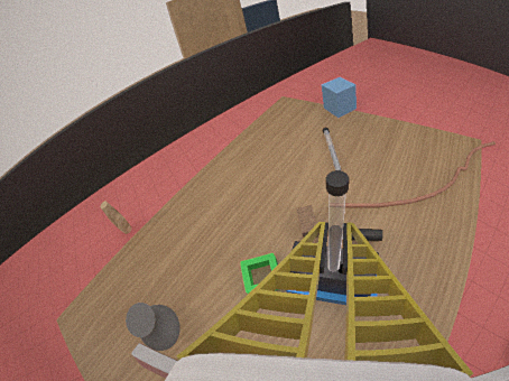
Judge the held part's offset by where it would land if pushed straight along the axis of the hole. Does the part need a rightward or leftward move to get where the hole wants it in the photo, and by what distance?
Rightward, 8 mm
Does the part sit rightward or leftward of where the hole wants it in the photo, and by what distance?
Leftward, 8 mm
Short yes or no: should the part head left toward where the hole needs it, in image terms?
No
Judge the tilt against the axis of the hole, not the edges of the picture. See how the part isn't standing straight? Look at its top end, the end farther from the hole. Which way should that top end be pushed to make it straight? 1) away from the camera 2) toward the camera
2
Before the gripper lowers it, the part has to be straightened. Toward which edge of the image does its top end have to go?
Left
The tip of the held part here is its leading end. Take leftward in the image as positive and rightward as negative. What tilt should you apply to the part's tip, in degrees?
-4°
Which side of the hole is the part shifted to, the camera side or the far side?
The camera side, 5 mm.
